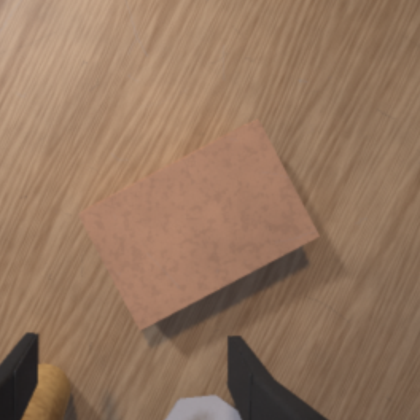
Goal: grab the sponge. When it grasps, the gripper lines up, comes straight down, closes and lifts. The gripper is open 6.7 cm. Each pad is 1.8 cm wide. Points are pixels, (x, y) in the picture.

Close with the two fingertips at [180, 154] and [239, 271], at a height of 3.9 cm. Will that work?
No.
